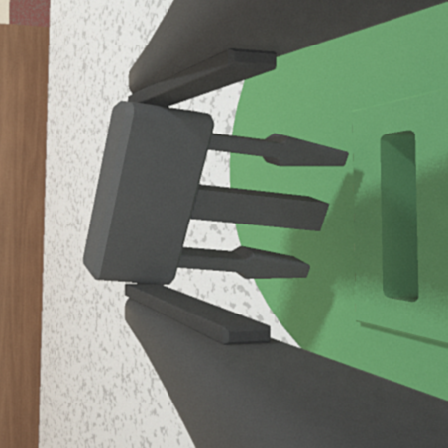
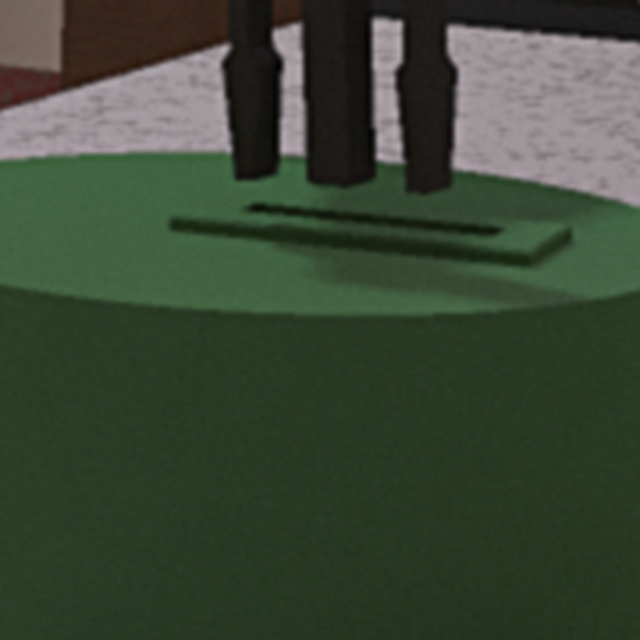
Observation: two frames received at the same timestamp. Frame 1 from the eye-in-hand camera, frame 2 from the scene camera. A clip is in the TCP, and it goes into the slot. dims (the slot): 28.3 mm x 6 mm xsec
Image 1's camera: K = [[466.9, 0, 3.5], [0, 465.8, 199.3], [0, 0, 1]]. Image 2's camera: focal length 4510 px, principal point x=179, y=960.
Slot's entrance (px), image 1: x=398, y=215
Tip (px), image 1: x=316, y=213
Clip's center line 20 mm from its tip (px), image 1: x=220, y=203
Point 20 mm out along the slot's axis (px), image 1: x=294, y=214
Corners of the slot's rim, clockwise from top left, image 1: x=379, y=134, x=415, y=128, x=418, y=303, x=382, y=296
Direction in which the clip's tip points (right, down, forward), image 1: [0.98, 0.09, 0.16]
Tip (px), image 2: x=341, y=183
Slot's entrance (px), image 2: x=372, y=219
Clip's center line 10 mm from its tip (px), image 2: x=338, y=86
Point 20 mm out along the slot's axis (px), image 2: x=382, y=28
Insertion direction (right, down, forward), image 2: [-0.04, 0.94, 0.34]
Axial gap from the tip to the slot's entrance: 5.4 mm
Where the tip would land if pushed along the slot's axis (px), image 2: x=339, y=236
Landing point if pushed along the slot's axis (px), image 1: x=341, y=213
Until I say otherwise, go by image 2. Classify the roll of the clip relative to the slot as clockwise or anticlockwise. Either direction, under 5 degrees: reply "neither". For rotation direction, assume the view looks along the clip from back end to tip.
Clockwise
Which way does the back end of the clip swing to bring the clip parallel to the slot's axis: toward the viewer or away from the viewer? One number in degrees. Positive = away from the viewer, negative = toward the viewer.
-0.8
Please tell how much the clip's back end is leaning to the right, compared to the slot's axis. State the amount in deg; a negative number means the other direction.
-4.8
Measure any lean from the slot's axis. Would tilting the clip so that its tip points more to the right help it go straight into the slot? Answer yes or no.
no
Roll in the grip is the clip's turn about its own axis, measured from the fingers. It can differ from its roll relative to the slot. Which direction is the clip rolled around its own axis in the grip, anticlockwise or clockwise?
Clockwise
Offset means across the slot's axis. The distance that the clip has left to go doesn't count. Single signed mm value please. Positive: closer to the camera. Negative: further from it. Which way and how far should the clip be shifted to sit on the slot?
-10.3
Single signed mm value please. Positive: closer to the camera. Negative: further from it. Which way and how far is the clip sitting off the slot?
10.3
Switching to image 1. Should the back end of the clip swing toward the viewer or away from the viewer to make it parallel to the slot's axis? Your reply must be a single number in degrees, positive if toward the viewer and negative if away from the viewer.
+0.6
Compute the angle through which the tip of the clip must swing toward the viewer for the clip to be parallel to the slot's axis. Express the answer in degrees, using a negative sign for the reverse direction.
-0.6
